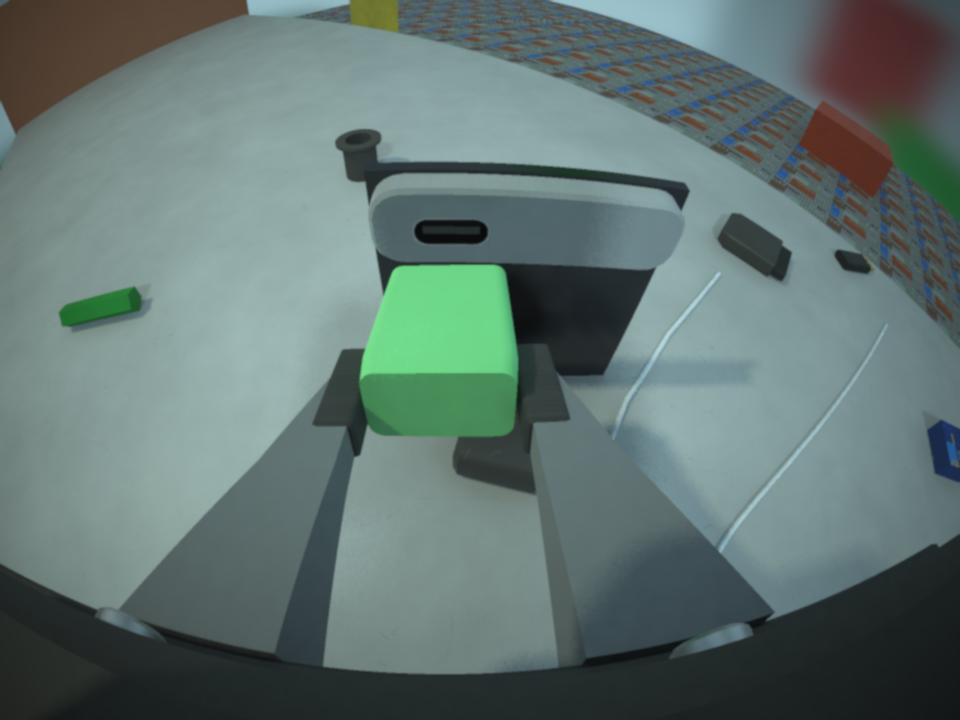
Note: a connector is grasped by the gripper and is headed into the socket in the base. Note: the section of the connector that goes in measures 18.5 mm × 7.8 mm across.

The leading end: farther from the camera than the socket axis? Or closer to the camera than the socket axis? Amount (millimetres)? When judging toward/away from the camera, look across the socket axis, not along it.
0.0 mm
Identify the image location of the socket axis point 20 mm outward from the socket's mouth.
(449, 287)
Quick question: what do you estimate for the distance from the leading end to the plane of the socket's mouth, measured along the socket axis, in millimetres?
17.6 mm
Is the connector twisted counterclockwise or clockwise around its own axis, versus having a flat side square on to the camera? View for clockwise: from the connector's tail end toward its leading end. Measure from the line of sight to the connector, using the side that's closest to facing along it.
counterclockwise
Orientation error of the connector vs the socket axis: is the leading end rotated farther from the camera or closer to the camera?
farther
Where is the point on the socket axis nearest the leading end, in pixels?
(449, 280)
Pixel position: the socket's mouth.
(451, 232)
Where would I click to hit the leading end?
(450, 280)
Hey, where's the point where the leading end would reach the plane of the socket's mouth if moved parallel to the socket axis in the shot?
(451, 232)
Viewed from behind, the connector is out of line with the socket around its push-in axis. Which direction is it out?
Counterclockwise
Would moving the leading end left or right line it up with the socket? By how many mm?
left, 0.1 mm
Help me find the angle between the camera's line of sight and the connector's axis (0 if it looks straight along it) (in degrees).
27 degrees
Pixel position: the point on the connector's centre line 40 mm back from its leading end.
(439, 396)
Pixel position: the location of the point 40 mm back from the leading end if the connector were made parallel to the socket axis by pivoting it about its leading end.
(447, 443)
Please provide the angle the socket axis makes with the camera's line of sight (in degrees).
39 degrees
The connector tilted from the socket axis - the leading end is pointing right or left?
right
